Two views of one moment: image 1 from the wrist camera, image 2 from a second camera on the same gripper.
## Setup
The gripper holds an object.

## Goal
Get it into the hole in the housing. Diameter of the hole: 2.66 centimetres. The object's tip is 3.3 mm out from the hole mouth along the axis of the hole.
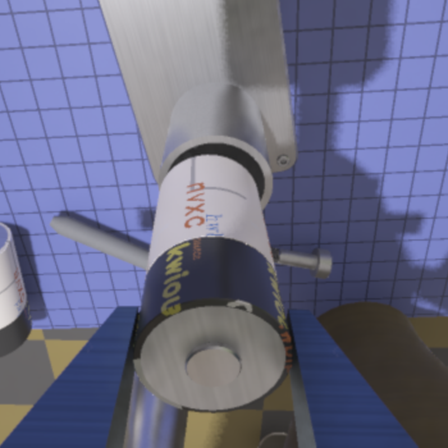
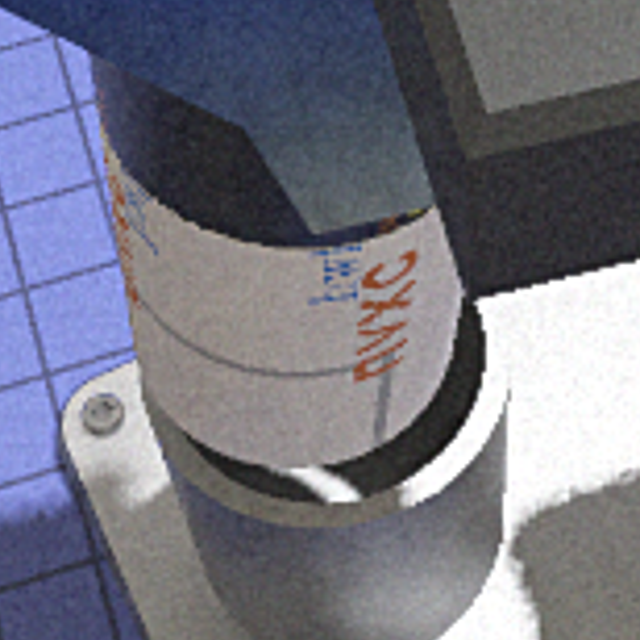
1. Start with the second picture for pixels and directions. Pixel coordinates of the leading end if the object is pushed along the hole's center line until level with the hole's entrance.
(297, 339)
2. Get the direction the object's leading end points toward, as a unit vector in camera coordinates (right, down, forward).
[-0.09, 0.48, 0.87]
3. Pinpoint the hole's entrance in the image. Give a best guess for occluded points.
(325, 351)
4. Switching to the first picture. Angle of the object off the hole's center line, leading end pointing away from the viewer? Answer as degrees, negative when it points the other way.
+5
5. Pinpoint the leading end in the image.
(208, 198)
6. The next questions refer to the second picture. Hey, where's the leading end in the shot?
(294, 320)
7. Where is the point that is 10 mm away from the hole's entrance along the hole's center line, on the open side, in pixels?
(316, 292)
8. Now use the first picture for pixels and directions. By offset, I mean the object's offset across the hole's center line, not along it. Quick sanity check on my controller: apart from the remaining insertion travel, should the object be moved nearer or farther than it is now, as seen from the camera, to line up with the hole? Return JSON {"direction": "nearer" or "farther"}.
{"direction": "nearer"}
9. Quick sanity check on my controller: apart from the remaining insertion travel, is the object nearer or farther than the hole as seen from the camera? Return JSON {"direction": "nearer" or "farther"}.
{"direction": "farther"}
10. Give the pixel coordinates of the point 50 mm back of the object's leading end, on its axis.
(213, 361)
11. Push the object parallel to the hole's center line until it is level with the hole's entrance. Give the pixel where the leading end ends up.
(208, 191)
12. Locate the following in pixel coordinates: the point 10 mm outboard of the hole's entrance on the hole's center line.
(215, 208)
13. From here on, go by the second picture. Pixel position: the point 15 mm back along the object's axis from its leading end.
(296, 225)
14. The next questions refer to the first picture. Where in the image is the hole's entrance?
(215, 185)
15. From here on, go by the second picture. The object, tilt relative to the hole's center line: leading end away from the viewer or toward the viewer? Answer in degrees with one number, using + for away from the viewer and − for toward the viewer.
+2
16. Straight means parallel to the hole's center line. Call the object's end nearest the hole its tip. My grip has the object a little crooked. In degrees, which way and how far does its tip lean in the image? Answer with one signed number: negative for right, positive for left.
5°
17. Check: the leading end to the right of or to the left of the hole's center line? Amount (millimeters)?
Left, 2 mm
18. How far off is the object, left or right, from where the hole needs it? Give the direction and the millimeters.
2 mm left
